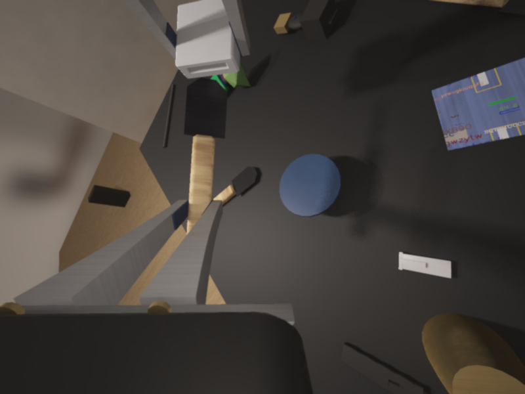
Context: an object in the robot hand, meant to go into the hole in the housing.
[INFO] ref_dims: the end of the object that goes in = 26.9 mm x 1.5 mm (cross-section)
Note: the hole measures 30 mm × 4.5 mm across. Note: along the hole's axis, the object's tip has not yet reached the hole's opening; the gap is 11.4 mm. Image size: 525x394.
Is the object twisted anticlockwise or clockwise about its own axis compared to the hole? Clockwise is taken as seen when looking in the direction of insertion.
Clockwise

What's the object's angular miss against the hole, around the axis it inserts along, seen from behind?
23 degrees clockwise

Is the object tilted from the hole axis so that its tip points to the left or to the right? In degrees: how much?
Right, 2°

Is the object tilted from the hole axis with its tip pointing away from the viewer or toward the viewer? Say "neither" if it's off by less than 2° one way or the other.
neither

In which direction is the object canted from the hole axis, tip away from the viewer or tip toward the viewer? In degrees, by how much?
Toward, 1°

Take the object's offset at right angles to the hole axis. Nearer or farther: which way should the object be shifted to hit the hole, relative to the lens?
Farther

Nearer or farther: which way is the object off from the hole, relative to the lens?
Nearer

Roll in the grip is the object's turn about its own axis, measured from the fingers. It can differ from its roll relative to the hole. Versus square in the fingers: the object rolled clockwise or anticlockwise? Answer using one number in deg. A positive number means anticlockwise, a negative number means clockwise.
-11

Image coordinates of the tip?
(208, 78)

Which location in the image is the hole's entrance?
(207, 68)

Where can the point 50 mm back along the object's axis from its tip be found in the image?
(204, 150)

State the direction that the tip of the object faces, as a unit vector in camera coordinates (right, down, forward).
[0.05, -1.00, 0.04]

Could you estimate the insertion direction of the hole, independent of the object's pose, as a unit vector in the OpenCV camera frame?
[0.02, -1.00, 0.05]

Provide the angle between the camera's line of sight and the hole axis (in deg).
55°

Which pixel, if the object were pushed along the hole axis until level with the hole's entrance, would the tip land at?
(209, 63)

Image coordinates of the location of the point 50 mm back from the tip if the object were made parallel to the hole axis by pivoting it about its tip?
(206, 149)
